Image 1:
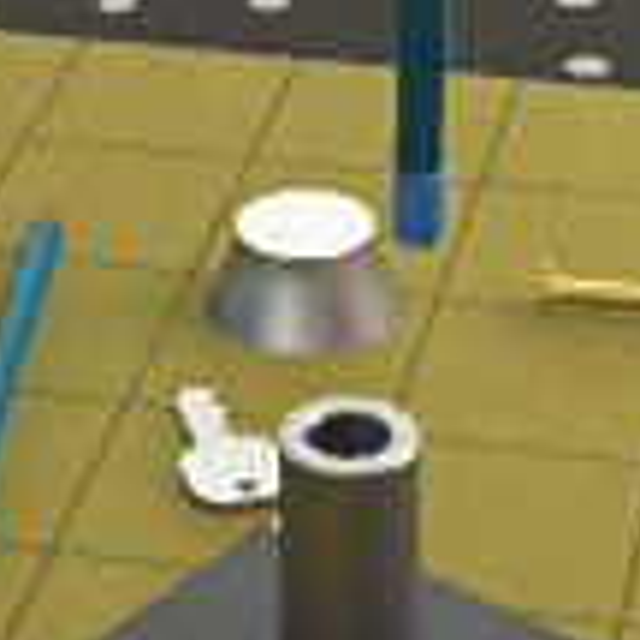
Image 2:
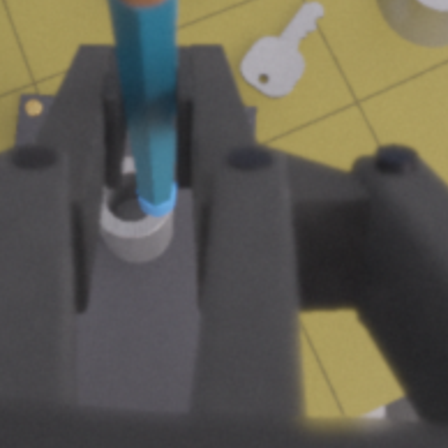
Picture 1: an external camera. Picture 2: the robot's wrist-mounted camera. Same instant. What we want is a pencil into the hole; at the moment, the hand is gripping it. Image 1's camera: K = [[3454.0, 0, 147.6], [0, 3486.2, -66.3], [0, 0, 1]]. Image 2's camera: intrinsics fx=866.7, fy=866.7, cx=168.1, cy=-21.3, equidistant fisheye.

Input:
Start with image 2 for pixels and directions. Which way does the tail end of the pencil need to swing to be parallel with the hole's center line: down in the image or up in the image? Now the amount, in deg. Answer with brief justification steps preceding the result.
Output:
Bottom at [157, 200]
50 mm back along its center line: [153, 147]
If it were straight, that would be at [152, 143]
The difference has a component of 3.6 px down in the image
At about 5.44 px/mm, that's 3.6 / 5.44 = 0.7 mm
Its tail end leans asin(0.7 / 50) = 1° that way, so its bottom points up in the image
=> up, 1 degree
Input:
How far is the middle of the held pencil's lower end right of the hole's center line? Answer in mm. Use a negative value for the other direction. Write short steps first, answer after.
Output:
Bottom at [157, 200], hole at [130, 196]
Gap along the axis ≈ 34.0 mm
Pushed straight in, it lands at [159, 225]
Its miss has a component of 28.7 px right
Scale that way ≈ 3.7 px/mm
Offset = 28.7 / 3.7 = 7.8 mm
=> 7.8
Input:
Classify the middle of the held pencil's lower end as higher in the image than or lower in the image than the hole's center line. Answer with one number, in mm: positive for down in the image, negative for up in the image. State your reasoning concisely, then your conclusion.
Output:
Bottom at [157, 200], hole at [130, 196]
Gap along the axis ≈ 34.0 mm
Pushed straight in, it lands at [159, 225]
Its miss has a component of 28.4 px down in the image
Scale that way ≈ 3.6 px/mm
Offset = 28.4 / 3.6 = 7.9 mm
=> 7.9
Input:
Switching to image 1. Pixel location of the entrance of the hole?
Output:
[348, 434]
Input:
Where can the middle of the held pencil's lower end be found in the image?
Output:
[418, 239]
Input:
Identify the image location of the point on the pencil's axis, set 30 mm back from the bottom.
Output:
[421, 64]
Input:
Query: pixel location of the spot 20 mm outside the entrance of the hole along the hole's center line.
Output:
[348, 323]
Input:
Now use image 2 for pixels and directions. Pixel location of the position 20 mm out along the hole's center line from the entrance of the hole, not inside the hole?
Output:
[127, 180]
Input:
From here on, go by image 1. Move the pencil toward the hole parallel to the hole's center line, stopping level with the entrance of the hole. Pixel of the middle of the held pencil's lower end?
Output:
[417, 428]
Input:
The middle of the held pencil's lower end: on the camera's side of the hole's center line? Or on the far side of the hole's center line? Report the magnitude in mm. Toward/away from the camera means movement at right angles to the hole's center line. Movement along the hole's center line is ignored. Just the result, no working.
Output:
far side, 2.0 mm
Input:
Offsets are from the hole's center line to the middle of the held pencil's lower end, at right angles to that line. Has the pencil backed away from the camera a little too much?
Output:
Yes
